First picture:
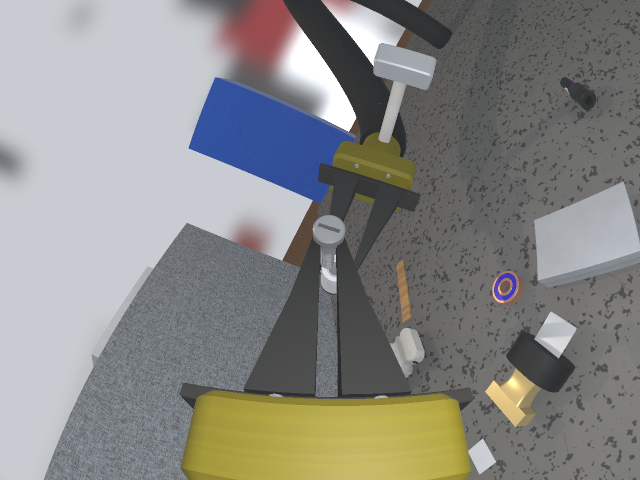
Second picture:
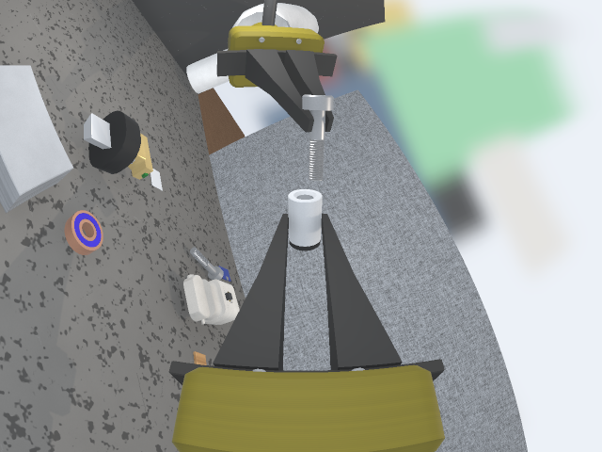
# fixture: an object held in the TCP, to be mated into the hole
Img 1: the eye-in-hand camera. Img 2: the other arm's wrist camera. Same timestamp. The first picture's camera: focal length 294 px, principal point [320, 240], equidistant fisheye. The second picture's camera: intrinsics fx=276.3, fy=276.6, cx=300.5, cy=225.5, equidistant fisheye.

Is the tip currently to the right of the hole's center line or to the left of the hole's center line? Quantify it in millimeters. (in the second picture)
Right, 6.8 mm
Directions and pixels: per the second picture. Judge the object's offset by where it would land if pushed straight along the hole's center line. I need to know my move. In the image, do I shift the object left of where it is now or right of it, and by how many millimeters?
Left of it, 6.8 mm
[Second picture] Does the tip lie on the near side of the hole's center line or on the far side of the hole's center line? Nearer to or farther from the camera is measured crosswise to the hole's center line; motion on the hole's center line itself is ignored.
Far side
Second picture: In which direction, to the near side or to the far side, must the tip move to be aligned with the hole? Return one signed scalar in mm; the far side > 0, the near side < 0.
-3.0
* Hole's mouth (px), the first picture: [336, 267]
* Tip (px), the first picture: [327, 262]
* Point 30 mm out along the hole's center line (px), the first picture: [339, 251]
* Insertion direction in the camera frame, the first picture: [-0.02, 0.45, 0.89]
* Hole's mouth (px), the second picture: [305, 195]
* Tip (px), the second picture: [315, 179]
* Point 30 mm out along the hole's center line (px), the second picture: [305, 150]
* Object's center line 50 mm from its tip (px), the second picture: [317, 102]
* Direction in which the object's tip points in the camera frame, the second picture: [-0.01, 0.88, 0.47]
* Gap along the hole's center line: 10.2 mm
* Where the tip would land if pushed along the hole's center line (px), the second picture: [315, 193]
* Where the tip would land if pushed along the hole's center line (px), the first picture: [326, 267]
